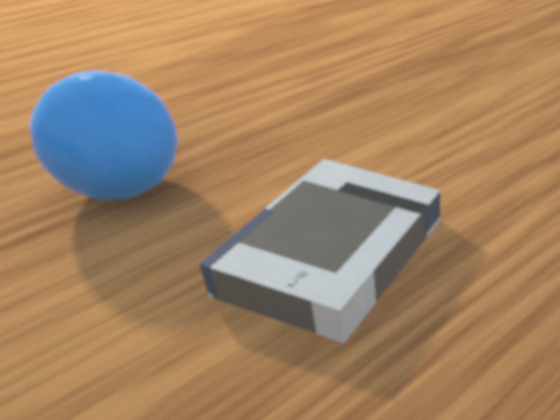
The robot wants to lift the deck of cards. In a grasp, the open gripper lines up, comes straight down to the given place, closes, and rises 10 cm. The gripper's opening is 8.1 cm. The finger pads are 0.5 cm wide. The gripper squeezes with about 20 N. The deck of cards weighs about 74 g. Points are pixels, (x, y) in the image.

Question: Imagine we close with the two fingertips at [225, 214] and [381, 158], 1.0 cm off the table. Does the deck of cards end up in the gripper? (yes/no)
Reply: no
